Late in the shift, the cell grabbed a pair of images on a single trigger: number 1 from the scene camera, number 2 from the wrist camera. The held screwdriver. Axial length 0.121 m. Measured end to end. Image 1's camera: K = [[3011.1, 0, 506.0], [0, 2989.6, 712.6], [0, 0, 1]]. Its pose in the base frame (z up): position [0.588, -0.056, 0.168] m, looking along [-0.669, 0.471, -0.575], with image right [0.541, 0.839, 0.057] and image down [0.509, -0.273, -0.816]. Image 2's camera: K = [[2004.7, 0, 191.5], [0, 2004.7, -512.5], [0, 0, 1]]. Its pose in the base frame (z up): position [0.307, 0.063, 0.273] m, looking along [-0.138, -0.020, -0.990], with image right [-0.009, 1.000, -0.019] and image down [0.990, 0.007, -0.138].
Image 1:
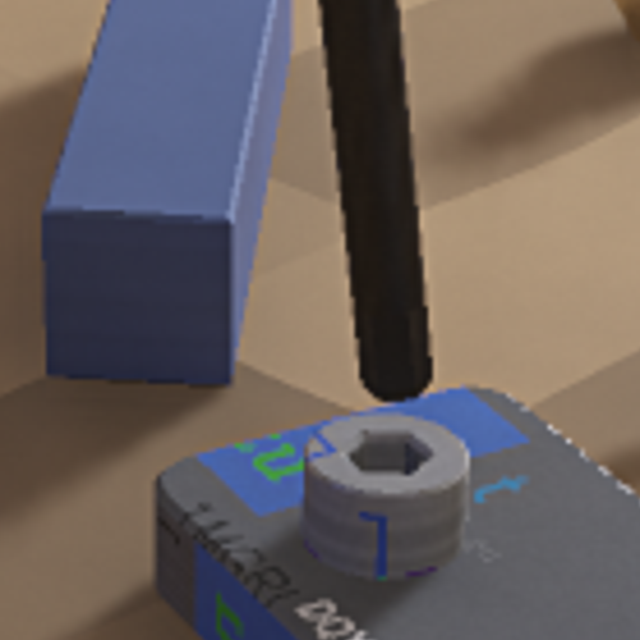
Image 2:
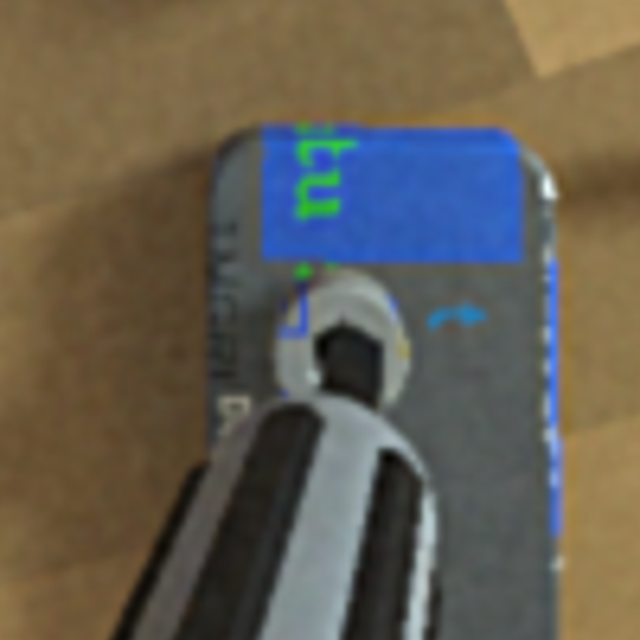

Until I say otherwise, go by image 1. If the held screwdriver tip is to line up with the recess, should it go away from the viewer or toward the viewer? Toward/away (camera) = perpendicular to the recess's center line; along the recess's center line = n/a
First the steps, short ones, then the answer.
Image 1: leading end at [397, 386], recess at [387, 452]
Image 2: leading end at [359, 357], recess at [340, 356]
Let g be the gap along the axis, d the offset away from image 1's camera, and s the offset to the right in image 1
s ≈ 0.8 mm
In image 1 it looks 6.3 mm out along the axis: 0.86 g + 0.5 d = 6.3
In image 2 it looks 0.4 mm out along the axis: 0.27 g - 0.7 d + 0.66 s = 0.4
Solving: g = 5.9 mm, d = 2.5 mm
=> Toward

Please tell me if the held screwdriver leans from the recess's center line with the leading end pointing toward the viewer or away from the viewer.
Away

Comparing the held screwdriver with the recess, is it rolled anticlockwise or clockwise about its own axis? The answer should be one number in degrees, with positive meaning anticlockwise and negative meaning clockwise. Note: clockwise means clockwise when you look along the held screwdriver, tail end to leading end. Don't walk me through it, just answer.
0

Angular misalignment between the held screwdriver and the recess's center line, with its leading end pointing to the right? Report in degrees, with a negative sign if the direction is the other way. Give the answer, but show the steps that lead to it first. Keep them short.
Leading end at [397, 386]
30 mm back along its center line: [369, 105]
If it were straight, that would be at [410, 93]
The difference has a component of 40.3 px to the left
At about 11.23 px/mm, that's 40.3 / 11.23 = 3.6 mm
Its tail end leans asin(3.6 / 30) = 7° that way, so its leading end points to the right
=> 7
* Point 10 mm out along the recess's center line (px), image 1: [390, 360]
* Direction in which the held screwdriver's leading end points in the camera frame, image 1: [0.06, 0.77, 0.63]
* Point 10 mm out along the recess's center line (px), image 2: [344, 382]
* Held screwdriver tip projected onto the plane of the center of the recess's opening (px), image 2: [356, 342]
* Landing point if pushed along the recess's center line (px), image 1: [395, 440]

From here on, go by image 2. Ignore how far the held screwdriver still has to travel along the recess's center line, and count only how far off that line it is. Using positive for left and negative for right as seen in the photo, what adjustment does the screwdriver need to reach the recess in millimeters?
+2.2 mm

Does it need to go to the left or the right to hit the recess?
left

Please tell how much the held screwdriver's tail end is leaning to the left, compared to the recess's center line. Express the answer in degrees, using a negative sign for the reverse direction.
8

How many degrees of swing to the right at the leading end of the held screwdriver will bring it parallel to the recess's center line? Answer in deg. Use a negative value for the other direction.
-8

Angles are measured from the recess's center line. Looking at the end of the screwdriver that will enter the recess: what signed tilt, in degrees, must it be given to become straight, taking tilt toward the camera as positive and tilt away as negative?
2°
